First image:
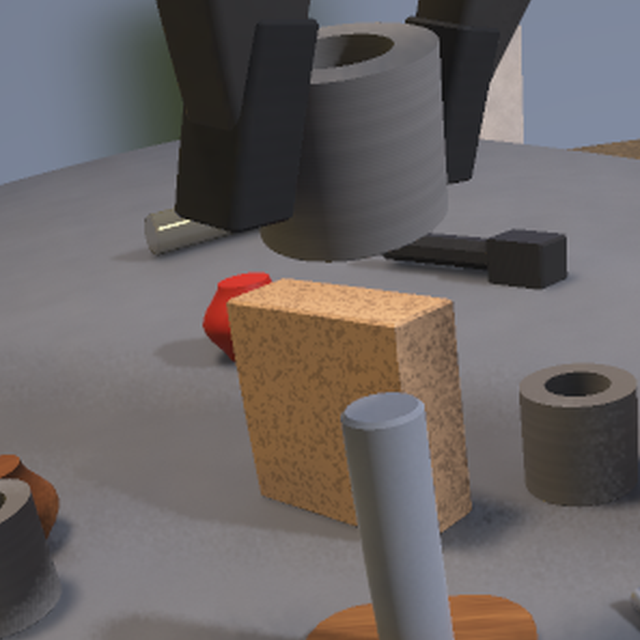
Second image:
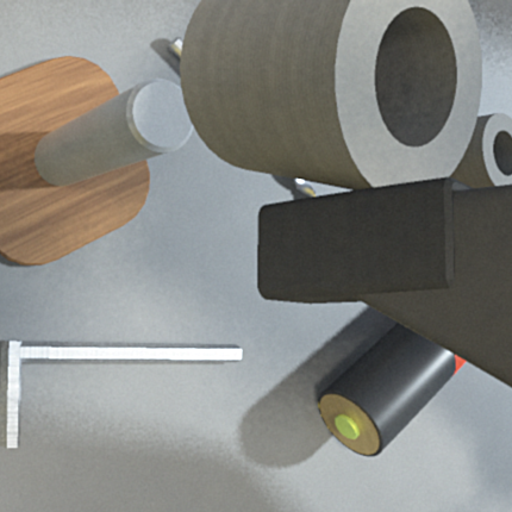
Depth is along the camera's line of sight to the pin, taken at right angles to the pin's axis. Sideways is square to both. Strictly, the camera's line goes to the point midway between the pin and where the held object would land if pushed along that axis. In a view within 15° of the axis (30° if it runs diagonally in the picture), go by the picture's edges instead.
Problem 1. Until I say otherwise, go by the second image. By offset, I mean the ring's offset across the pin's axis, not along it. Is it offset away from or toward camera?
Toward
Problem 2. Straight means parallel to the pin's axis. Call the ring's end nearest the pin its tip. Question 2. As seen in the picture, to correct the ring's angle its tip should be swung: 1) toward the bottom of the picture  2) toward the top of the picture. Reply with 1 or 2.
1
